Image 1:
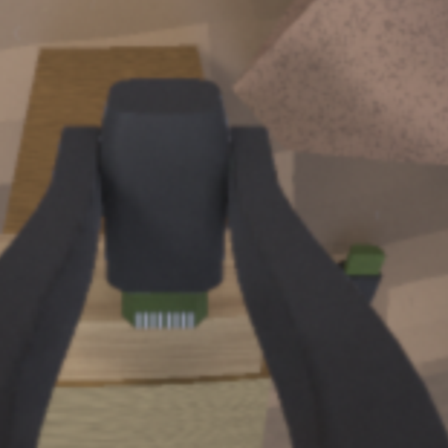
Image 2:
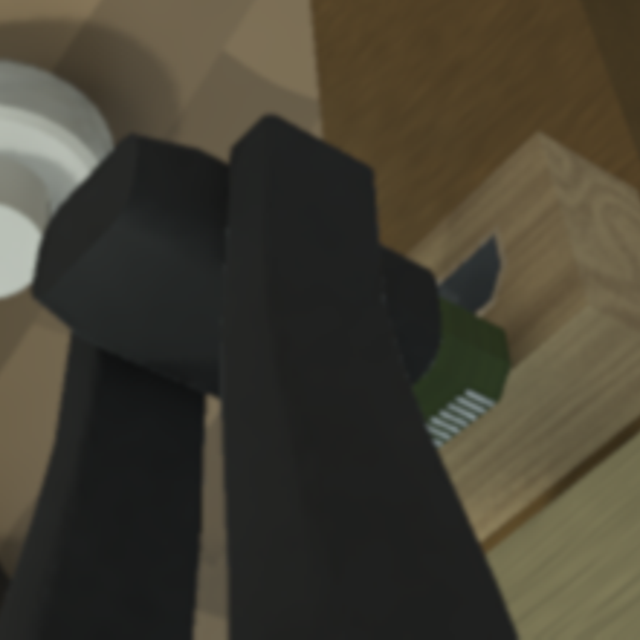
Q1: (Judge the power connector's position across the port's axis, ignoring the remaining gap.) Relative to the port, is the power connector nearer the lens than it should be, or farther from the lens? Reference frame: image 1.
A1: Nearer
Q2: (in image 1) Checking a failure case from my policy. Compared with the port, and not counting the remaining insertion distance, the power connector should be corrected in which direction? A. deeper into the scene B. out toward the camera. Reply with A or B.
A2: A
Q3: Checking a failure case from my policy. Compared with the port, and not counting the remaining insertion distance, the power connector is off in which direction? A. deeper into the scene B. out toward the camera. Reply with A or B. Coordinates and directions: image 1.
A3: B
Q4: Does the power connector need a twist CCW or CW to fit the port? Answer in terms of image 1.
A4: It needs a 3.2° twist CCW.
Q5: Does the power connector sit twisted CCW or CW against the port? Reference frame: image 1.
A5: It sits twisted 3.2° CW.
